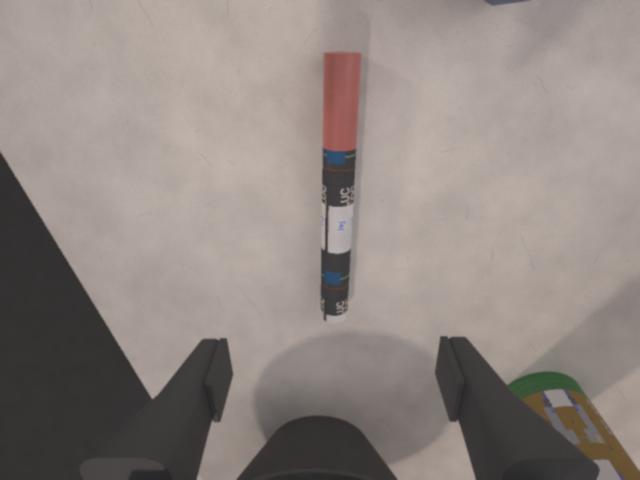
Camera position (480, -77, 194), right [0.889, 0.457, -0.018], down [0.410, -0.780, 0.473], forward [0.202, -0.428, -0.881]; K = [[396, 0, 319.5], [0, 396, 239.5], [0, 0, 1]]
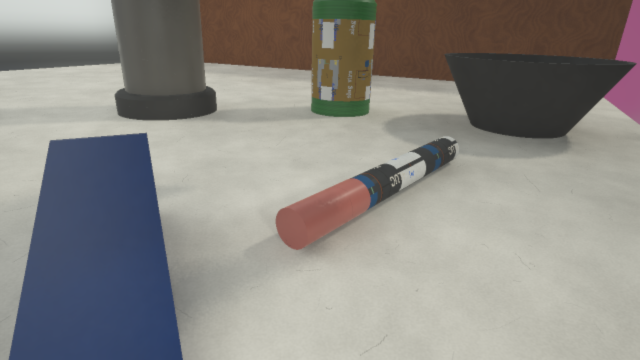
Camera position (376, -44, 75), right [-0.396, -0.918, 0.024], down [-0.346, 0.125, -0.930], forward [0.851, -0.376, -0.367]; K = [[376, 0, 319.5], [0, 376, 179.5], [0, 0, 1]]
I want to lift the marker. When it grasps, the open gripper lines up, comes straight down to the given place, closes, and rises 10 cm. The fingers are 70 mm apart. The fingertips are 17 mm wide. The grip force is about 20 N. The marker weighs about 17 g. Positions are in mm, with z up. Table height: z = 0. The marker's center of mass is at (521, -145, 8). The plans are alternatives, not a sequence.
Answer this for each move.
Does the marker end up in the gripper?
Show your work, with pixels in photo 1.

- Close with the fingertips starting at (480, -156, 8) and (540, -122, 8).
Open fingertips: (252, 186) and (393, 181)
Their height above the table: 8 mm
Way in: clear.
The fingers overlap it by 8 mm from their tips.
Width at the pads: 16 mm
Once gripped, the pads press on it head-on.
Weight: about 17 g
Center of mass: (337, 204), 12 mm horizontally from the middle of where it's gripped
The pads can hold that.
Answer: Yes.

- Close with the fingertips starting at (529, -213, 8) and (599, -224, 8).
Open fingertips: (294, 305) and (386, 358)
Their height above the table: 8 mm
Way in: clear.
The fingers overlap it by 8 mm from their tips.
They only catch its edge, so the first finger pushes it aside.
Answer: No.

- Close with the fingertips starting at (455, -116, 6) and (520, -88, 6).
Open fingertips: (238, 84) and (394, 96)
Their height above the table: 6 mm
Way in: clear.
The fingers overlap it by 10 mm from their tips.
Width at the pads: 18 mm
Once gripped, the pads press on it head-on.
Weight: about 17 g
Center of mass: (337, 204), 54 mm horizontally from the middle of where it's gripped
The pads can hold that.
Answer: Yes.

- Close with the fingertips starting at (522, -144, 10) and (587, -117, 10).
Open fingertips: (339, 204) and (477, 215)
Their height above the table: 10 mm
Way in: a finger hits the marker at (338, 193).
Answer: No.

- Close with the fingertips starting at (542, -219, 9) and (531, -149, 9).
Open fingertips: (309, 321) and (350, 220)
Their height above the table: 9 mm
Way in: a finger hits the marker at (337, 217).
Answer: No.
